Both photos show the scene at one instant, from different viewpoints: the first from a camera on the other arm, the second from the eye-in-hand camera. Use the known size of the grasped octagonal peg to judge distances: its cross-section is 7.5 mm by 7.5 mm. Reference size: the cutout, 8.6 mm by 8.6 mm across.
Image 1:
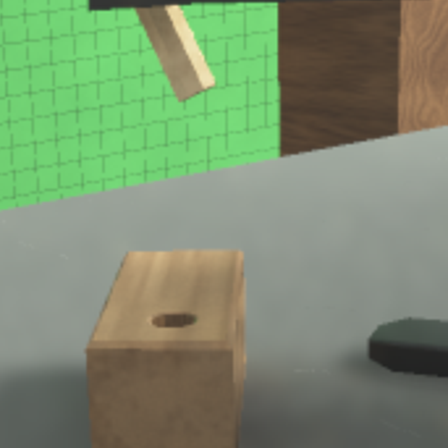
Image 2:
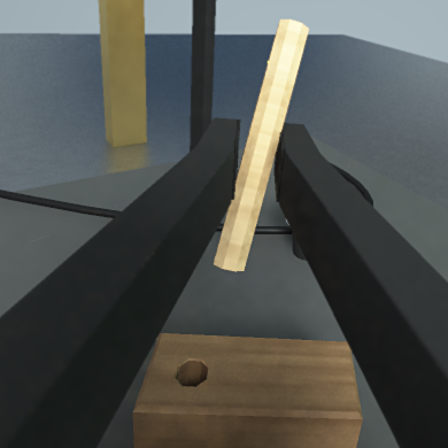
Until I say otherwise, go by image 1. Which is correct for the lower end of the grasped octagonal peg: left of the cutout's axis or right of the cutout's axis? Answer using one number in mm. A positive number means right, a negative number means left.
6.1

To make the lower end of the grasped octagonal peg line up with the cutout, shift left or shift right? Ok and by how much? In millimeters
left, 6.1 mm

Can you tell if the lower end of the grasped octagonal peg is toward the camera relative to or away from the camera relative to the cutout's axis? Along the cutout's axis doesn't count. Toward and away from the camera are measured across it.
away
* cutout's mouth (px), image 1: [172, 319]
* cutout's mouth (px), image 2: [192, 372]
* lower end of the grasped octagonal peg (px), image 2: [228, 266]

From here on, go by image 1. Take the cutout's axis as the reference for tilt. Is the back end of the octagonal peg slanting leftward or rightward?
It slants leftward.

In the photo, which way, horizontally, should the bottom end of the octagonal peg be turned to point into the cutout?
Left
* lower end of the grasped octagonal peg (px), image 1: [197, 93]
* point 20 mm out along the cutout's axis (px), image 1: [168, 219]
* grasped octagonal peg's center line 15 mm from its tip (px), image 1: [163, 21]
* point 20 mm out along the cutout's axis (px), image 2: [193, 318]
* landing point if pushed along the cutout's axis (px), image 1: [203, 304]

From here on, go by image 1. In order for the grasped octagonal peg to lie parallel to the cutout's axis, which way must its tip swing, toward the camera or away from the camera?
away

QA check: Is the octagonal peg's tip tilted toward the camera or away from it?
The tip is tilted 13° toward the camera.
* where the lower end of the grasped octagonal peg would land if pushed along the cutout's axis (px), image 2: [221, 389]
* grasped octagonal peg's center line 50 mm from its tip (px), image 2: [281, 71]
